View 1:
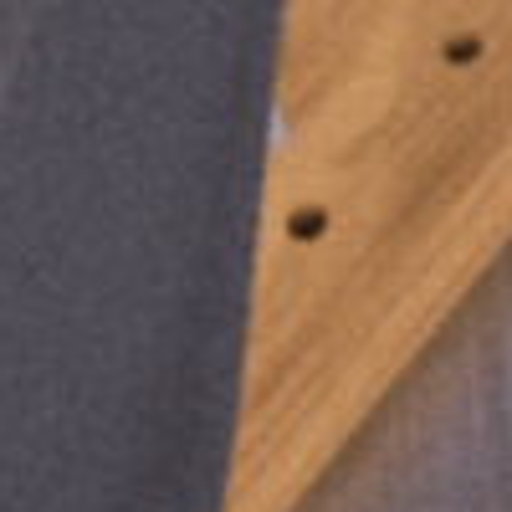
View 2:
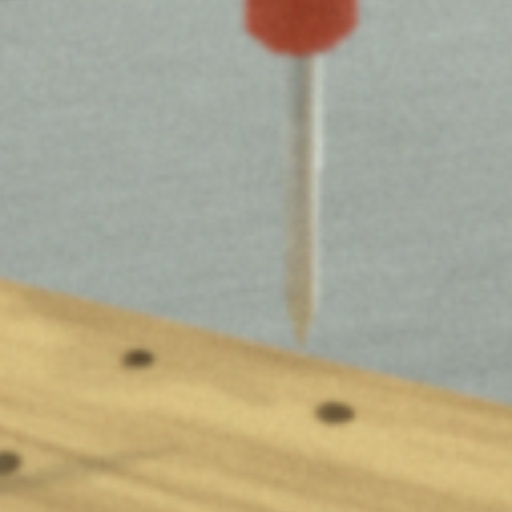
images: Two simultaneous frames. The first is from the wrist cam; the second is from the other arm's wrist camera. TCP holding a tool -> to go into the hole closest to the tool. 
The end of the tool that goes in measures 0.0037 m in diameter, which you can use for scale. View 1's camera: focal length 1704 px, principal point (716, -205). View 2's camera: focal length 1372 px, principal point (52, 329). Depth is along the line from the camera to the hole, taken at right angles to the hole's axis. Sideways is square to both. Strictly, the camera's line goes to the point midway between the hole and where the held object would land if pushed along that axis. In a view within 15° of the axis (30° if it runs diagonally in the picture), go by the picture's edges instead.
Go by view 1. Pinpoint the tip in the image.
(284, 155)
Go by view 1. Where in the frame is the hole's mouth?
(306, 221)
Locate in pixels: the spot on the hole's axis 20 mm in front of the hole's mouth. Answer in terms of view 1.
(269, 146)
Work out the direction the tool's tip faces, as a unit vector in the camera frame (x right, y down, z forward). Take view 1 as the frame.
[0.00, 0.59, 0.80]
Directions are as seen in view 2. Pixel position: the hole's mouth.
(333, 413)
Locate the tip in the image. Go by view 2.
(301, 346)
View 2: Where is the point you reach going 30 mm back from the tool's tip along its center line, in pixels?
(301, 83)
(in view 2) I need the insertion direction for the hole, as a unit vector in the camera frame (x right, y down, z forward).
[0.08, 0.89, 0.45]
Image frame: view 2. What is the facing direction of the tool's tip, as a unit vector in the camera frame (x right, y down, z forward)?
[0.09, 0.89, 0.45]
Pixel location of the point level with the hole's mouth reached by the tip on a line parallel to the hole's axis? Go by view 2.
(302, 420)
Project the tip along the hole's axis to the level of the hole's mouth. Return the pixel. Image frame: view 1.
(301, 190)
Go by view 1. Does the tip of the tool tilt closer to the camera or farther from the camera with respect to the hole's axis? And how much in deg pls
Unclear from this view: probably between 11° closer and 22° farther. I'd look again from closer, or from another side.
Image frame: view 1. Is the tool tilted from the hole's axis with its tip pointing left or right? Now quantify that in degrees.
Hard to tell from this view: somewhere between 19° left and 15° right. I'd look again from closer, or from another side.
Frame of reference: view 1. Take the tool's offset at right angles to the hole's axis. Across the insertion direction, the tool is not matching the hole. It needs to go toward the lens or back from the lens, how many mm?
Toward the lens, 3.8 mm.
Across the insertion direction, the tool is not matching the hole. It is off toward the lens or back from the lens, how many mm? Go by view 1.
Back from the lens, 3.8 mm.
